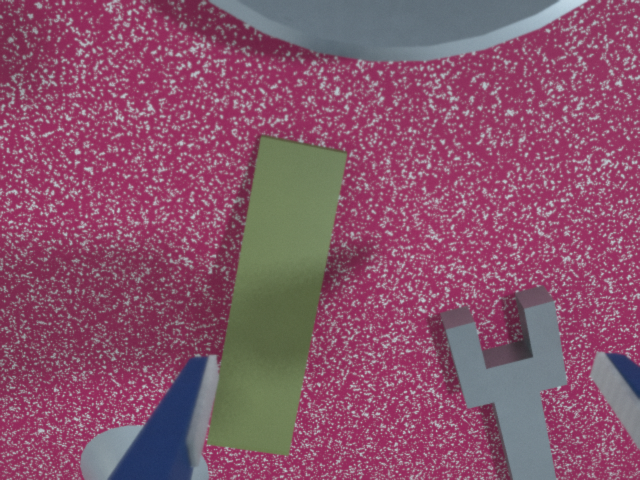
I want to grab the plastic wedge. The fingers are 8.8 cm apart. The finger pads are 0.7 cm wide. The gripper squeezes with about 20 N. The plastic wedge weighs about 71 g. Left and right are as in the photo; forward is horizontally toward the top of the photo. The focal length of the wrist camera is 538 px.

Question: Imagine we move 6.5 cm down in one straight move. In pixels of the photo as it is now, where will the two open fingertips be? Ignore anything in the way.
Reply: [248, 239] and [505, 237]

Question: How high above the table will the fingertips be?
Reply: 2.4 cm

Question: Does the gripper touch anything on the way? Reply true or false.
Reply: false

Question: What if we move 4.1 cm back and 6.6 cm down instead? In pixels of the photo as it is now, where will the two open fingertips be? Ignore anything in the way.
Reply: [255, 333] and [487, 331]
